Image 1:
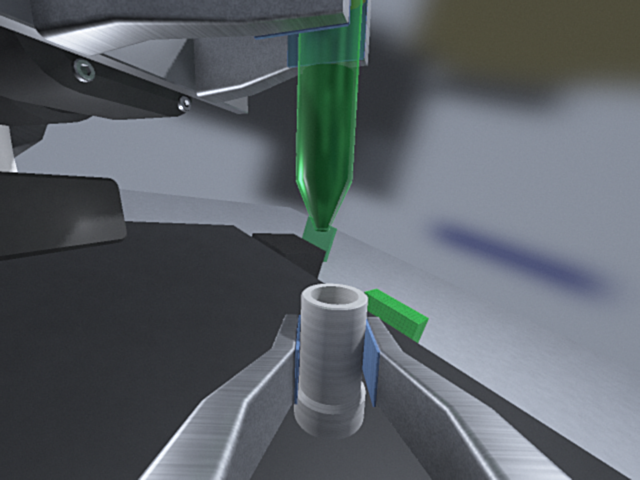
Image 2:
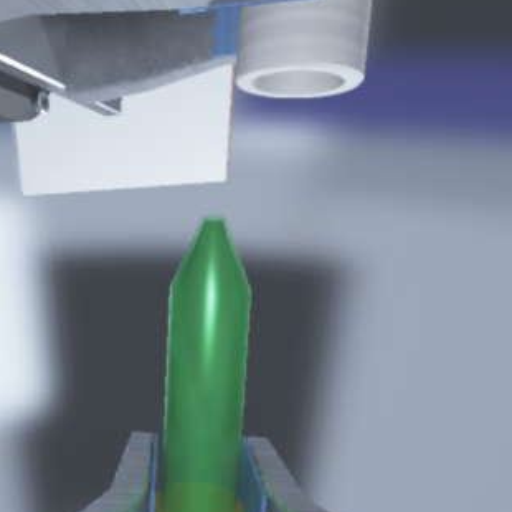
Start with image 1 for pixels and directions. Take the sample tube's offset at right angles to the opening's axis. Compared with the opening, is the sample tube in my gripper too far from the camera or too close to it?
It's too close to the camera.
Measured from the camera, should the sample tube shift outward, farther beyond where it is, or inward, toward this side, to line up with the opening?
Outward
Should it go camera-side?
No.
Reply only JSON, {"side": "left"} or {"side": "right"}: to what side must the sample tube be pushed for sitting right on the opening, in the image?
{"side": "right"}
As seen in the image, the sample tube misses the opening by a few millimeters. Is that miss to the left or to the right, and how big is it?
To the left, 4 mm
